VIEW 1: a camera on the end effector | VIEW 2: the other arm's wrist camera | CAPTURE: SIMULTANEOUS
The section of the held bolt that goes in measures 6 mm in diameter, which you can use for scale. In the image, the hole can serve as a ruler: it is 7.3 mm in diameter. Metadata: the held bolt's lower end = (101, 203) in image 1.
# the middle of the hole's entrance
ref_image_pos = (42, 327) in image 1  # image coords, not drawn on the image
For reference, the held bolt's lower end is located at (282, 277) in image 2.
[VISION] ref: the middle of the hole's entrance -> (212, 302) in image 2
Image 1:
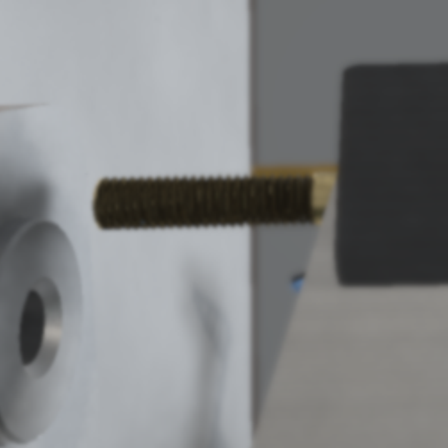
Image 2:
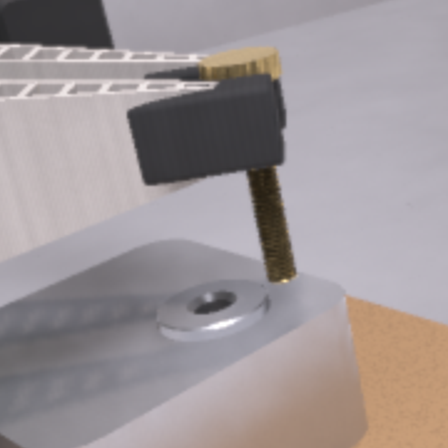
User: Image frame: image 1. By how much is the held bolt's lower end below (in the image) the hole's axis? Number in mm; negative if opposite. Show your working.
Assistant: Tip at (101, 203), hole at (42, 327)
Gap along the axis ≈ 2.9 mm
Pushed straight in, it lands at (75, 204)
Its miss has a component of 122.2 px up in the image
Scale that way ≈ 9.77 px/mm
Offset = 122.2 / 9.77 = 12.5 mm
So: -12.5

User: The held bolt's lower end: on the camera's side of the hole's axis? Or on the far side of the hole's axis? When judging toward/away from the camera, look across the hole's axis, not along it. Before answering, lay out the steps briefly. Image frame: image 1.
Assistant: Image 1: tip at (101, 203), hole at (42, 327)
Image 2: tip at (282, 277), hole at (212, 302)
Let g be the gap along the axis, d the offset away from image 1's camera, and s the offset downward in image 1
s ≈ -12.5 mm
In image 1 it looks 5.0 mm out along the axis: 0.92 g + 0.39 d + 0.03 s = 5.0
In image 2 it looks 1.6 mm out along the axis: 0.92 g - 0.38 d - 0.12 s = 1.6
Solving: g = 2.9 mm, d = 6.9 mm
So: far side

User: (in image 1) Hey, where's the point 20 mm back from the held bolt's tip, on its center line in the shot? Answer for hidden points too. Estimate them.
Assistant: (284, 200)

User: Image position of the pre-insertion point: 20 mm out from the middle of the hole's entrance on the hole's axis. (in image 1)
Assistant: (243, 323)

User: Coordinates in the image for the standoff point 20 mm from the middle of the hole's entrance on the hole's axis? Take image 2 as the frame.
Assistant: (190, 207)

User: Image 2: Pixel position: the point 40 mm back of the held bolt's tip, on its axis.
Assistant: (242, 77)

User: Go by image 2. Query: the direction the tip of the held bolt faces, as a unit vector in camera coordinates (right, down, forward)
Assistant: [0.13, 0.93, 0.34]

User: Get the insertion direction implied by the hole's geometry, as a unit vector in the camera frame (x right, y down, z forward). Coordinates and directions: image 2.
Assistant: [0.13, 0.93, 0.34]

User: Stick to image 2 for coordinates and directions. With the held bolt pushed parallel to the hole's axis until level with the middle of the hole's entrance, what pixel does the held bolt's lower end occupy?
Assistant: (285, 290)
